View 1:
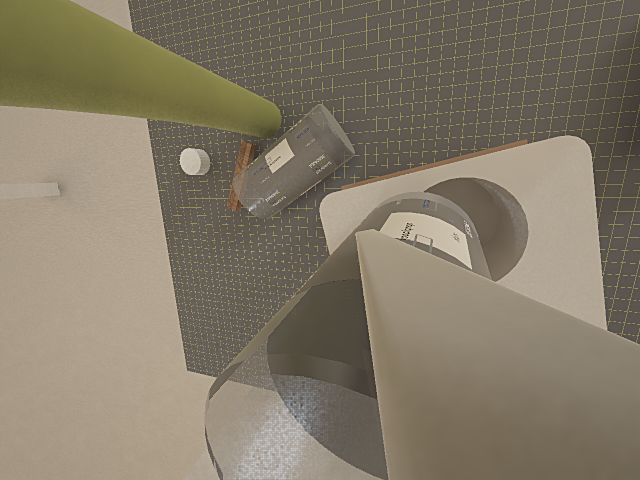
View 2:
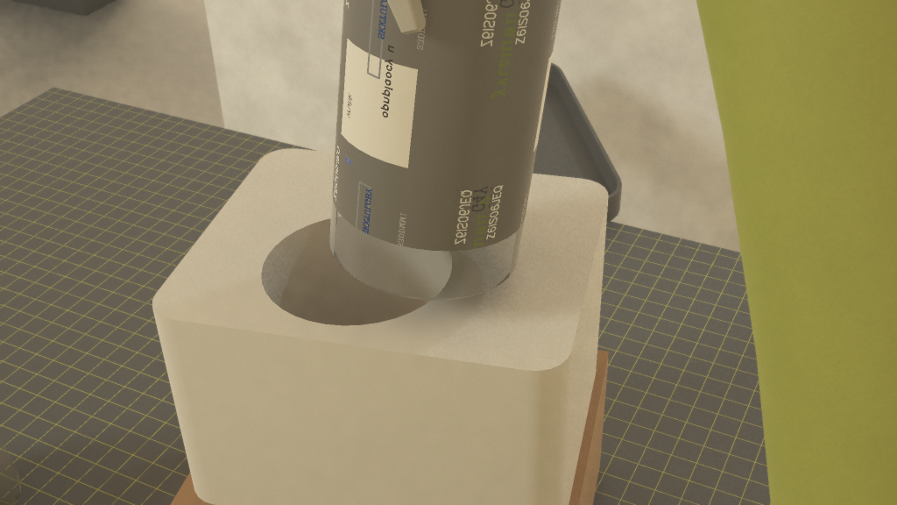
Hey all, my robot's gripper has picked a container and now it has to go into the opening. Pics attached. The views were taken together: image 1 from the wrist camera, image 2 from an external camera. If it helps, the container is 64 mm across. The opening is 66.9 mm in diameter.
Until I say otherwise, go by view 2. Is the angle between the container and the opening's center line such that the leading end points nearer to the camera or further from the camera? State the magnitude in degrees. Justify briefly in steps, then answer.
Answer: Leading end at (423, 251)
50 mm back along its center line: (439, 116)
If it were straight, that would be at (417, 119)
The difference has a component of 4.1 px further from the camera
At about 1.49 px/mm, that's 4.1 / 1.49 = 2.8 mm
Its tail end leans asin(2.8 / 50) = 3° that way, so its leading end points nearer to the camera
So: nearer, 3 degrees
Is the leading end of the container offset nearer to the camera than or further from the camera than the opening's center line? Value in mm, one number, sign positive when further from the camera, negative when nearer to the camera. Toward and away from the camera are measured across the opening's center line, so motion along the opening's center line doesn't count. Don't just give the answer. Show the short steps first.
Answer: View 2: leading end at (423, 251), opening at (357, 265)
View 1: leading end at (414, 246), opening at (459, 236)
Let g be the gap along the axis, d the offset away from view 2's camera, and s the offset to the right in view 2
s ≈ 23.3 mm
In view 2 it looks 3.0 mm out along the axis: 0.82 g + 0.58 d - 0.02 s = 3.0
In view 1 it looks -7.7 mm out along the axis: 0.26 g + 0.96 d - 0.08 s = -7.7
Solving: g = 10.5 mm, d = -8.9 mm
So: -8.9
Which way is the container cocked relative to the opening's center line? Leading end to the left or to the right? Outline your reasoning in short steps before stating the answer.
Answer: Leading end at (423, 251)
50 mm back along its center line: (439, 116)
If it were straight, that would be at (417, 119)
The difference has a component of 22.0 px to the right
At about 3.17 px/mm, that's 22.0 / 3.17 = 6.9 mm
Its tail end leans asin(6.9 / 50) = 8° that way, so its leading end points to the left
So: left
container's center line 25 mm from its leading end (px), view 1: (410, 264)
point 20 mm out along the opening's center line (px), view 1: (465, 244)
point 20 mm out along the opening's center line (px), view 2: (352, 218)
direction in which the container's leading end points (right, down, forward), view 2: [-0.11, 0.85, 0.52]
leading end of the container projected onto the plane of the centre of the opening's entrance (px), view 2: (424, 276)
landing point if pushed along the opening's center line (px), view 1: (414, 242)
